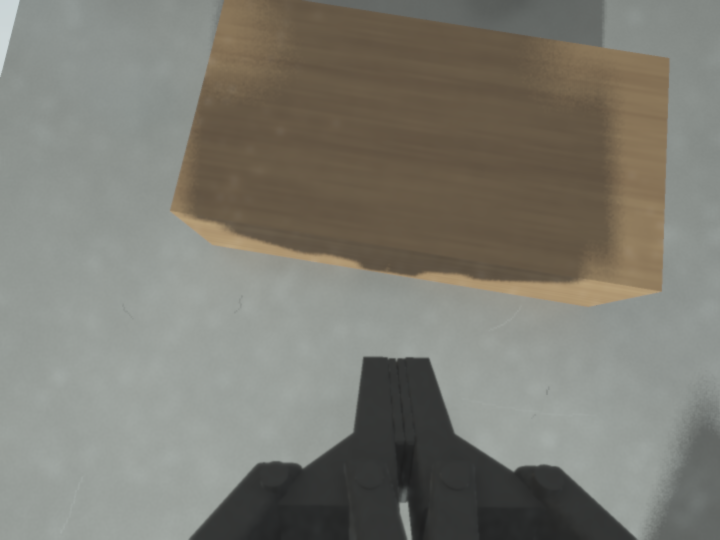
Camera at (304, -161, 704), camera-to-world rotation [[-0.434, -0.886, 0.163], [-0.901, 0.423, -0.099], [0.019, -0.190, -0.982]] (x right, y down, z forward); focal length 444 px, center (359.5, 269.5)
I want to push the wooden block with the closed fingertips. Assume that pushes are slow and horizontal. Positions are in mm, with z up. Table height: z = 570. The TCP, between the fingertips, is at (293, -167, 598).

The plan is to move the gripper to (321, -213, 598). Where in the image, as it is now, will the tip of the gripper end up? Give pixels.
(508, 203)

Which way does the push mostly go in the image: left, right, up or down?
up

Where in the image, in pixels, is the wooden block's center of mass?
(421, 159)

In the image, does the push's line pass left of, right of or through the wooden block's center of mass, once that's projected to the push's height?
Right of it

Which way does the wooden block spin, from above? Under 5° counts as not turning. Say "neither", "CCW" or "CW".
CCW

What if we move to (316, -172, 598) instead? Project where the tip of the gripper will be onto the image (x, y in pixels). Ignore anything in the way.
(370, 291)

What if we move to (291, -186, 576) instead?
(448, 357)

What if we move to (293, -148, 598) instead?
(318, 424)
